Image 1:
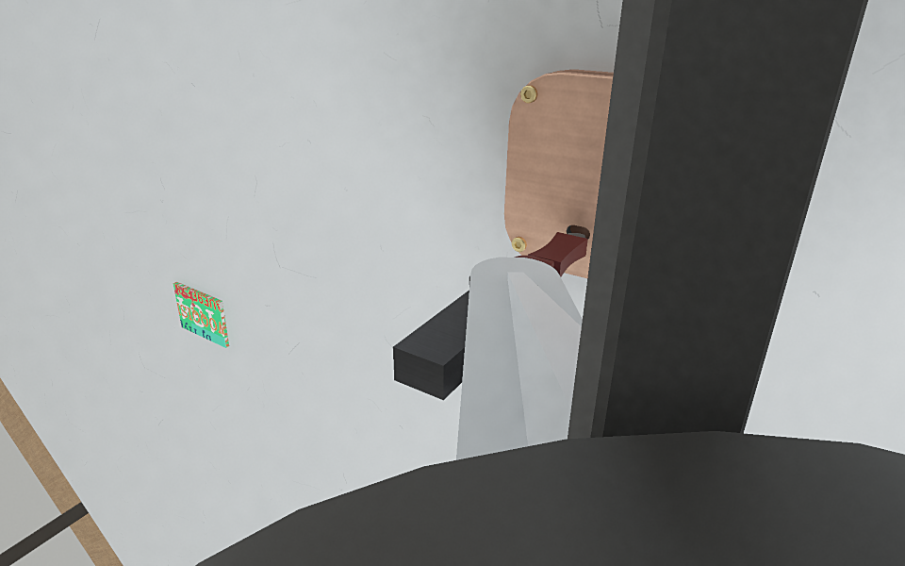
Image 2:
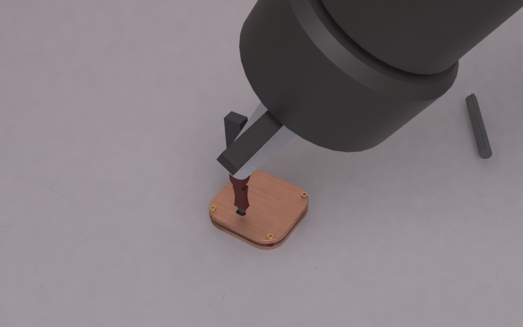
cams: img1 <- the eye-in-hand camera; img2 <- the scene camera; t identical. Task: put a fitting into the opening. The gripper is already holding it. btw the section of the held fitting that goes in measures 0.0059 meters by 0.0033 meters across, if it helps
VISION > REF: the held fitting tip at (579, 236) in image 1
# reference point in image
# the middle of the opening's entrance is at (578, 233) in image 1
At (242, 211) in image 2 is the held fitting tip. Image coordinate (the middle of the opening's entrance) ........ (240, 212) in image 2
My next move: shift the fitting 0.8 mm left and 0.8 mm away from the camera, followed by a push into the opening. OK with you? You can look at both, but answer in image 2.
Yes. It's already straight, so go ahead.
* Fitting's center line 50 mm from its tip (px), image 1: (480, 320)
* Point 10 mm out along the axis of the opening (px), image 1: (562, 245)
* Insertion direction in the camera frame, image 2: [0.01, 0.74, 0.67]
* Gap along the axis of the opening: 1.5 mm
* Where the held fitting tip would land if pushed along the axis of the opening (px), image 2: (242, 213)
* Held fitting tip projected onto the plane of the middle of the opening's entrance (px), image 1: (582, 234)
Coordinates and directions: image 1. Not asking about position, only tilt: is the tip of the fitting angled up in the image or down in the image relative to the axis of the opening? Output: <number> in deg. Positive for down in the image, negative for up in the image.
-1
